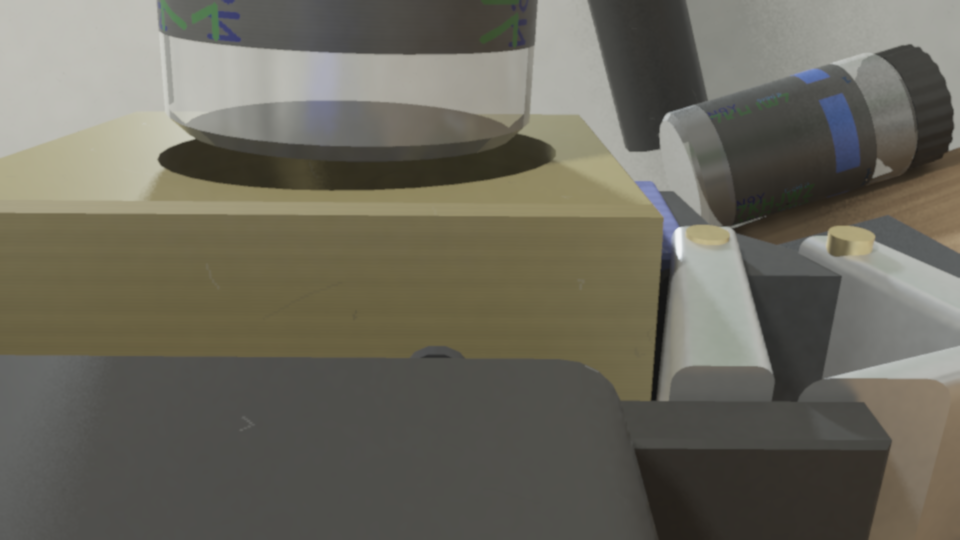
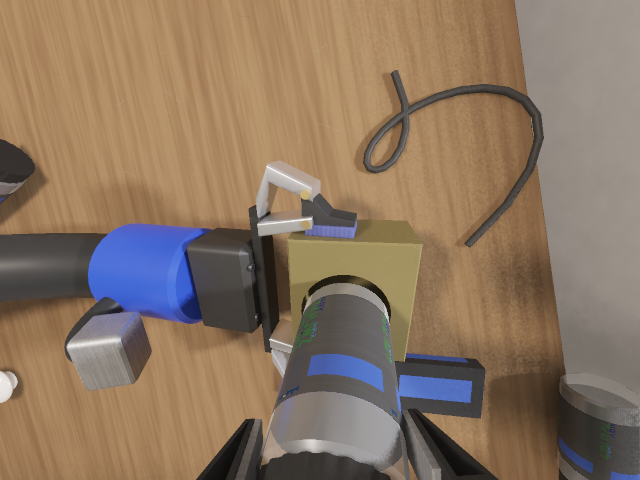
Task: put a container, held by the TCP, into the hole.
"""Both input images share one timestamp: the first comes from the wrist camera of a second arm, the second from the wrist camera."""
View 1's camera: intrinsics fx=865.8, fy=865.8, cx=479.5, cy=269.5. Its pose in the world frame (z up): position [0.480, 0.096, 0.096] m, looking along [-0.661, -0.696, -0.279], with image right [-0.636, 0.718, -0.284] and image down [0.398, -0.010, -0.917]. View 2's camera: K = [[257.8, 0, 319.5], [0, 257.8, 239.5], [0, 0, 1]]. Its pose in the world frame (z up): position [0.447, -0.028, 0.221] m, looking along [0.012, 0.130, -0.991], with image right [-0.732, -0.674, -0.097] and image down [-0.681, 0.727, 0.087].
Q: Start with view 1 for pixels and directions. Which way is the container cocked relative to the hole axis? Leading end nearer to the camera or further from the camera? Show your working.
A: If it were straight, the container would be seen about 82° from end-on
It's seen about 79° from end-on
Its tail end leans 82 - 79 = 3° nearer to the camera, so its leading end points further from the camera
Final answer: Further

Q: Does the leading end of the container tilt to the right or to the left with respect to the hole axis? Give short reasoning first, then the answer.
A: Leading end at [353, 125]
10 mm back along its center line: [353, 43]
If it were straight, that would be at [350, 43]
The difference has a component of 2.8 px to the right
At about 8.35 px/mm, that's 2.8 / 8.35 = 0.3 mm
Its tail end leans asin(0.3 / 10) = 2° that way, so its leading end points to the left
Final answer: Left

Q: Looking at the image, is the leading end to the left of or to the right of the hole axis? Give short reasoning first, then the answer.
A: Leading end at [353, 125], hole at [362, 148]
Gap along the axis ≈ 2.8 mm
Pushed straight in, it lands at [354, 148]
Its miss has a component of 8.4 px to the left
Scale that way ≈ 8.03 px/mm
Offset = 8.4 / 8.03 = 1.0 mm
Final answer: Left

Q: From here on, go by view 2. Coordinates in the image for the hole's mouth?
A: [345, 313]

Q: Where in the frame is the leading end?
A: [345, 315]

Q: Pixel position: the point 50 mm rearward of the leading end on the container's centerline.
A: [337, 409]

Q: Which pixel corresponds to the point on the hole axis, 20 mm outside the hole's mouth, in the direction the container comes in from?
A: [344, 340]

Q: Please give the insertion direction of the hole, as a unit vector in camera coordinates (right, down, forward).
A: [0.11, -0.37, 0.92]

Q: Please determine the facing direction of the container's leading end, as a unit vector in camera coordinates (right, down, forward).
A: [0.15, -0.41, 0.90]

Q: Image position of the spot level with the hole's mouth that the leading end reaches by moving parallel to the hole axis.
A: [345, 312]

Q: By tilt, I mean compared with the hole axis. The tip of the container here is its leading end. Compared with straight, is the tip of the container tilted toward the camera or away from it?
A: The tip is tilted 2° toward the camera.

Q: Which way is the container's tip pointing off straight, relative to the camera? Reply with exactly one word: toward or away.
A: toward
